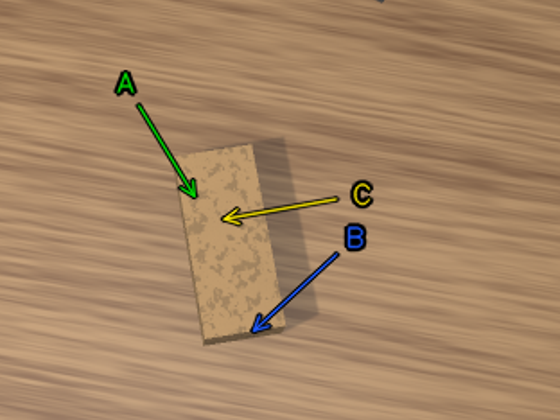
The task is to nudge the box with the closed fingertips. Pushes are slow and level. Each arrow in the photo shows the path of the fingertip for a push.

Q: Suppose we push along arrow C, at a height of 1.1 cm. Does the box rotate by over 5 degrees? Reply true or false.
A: true
